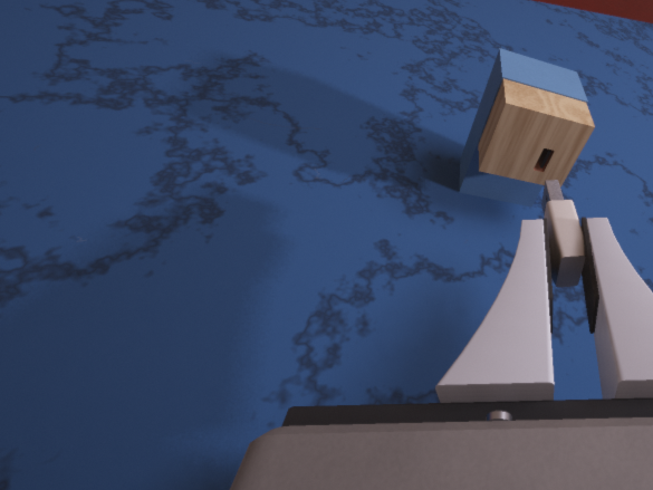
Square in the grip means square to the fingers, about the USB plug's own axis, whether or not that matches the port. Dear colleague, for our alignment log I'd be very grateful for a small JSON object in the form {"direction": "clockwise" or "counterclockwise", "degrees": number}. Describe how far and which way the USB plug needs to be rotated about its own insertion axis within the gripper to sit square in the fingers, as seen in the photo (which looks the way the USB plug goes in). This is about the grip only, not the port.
{"direction": "counterclockwise", "degrees": 6.3}
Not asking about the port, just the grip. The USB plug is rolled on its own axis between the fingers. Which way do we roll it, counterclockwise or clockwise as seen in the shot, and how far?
Counterclockwise, 6.3°
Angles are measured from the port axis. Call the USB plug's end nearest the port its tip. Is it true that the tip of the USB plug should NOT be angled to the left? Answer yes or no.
yes
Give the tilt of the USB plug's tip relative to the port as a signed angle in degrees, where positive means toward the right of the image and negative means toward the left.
-2.8°
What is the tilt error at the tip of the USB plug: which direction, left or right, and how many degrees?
Left, 2.8°
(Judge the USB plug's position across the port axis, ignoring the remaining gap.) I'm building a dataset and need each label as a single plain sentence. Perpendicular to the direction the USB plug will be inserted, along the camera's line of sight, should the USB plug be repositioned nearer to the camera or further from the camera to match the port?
It should be repositioned further from the camera.
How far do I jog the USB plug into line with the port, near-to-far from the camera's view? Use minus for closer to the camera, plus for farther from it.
+12 mm
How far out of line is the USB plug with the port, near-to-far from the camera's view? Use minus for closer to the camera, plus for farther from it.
-12 mm
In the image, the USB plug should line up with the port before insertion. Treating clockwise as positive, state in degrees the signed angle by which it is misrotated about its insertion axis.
-16.0°
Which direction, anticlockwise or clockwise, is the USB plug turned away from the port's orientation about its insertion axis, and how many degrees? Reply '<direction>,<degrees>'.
anticlockwise,16.0
